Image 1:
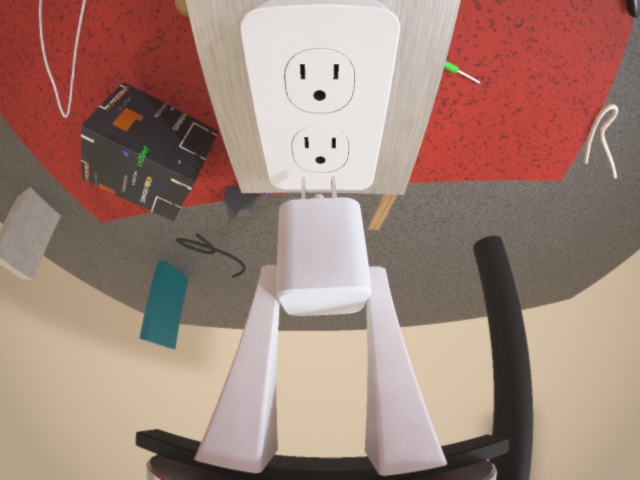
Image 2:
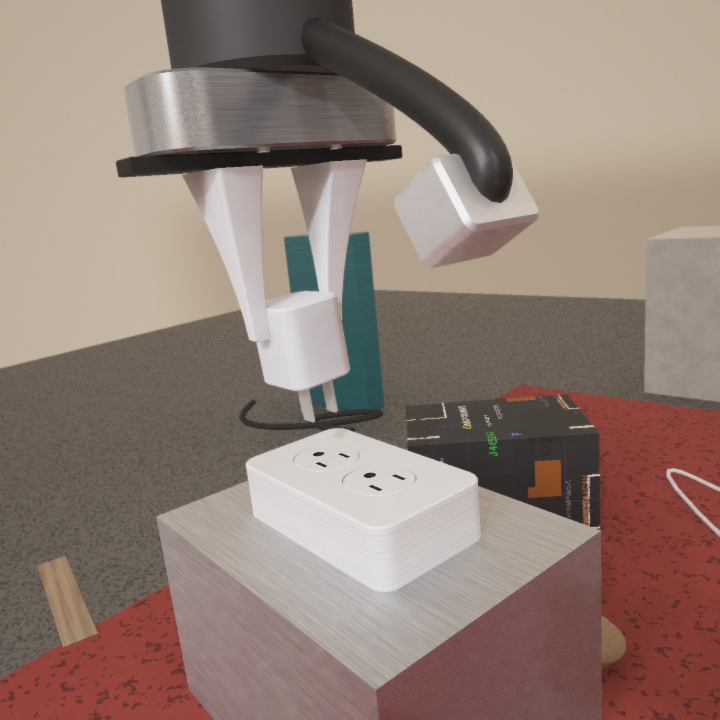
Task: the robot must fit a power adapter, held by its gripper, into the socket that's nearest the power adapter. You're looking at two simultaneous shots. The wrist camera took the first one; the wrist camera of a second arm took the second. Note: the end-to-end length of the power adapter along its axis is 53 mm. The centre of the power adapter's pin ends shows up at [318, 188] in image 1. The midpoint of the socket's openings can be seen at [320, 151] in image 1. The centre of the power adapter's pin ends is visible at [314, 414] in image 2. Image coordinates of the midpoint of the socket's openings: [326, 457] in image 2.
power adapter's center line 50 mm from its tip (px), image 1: [323, 297]
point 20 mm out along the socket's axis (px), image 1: [318, 180]
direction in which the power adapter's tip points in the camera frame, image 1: [-0.06, -0.87, 0.50]
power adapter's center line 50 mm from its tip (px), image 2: [293, 306]
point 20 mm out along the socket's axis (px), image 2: [321, 415]
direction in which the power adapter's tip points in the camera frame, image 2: [0.16, 0.95, 0.27]
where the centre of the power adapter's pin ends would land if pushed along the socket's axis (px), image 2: [319, 453]
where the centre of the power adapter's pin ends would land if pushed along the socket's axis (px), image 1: [319, 159]

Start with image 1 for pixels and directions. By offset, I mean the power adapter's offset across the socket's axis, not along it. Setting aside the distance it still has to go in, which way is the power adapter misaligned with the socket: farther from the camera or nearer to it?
Farther

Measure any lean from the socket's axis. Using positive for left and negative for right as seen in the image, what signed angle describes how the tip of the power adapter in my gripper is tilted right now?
4°

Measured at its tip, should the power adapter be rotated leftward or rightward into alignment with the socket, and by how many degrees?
Rightward, 4°

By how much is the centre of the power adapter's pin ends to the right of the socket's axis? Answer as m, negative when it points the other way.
-0.0001

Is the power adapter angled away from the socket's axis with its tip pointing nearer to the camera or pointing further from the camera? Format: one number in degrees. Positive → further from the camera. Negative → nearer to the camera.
-1
